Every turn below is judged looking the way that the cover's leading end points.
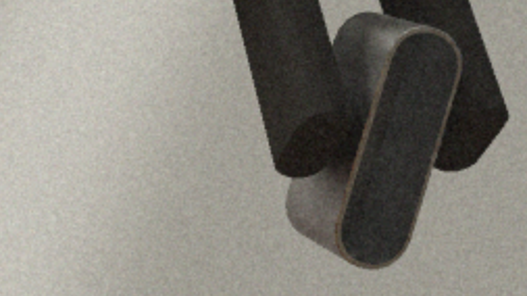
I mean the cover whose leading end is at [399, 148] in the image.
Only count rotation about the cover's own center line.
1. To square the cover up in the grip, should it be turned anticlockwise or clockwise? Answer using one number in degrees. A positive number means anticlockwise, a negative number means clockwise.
-16
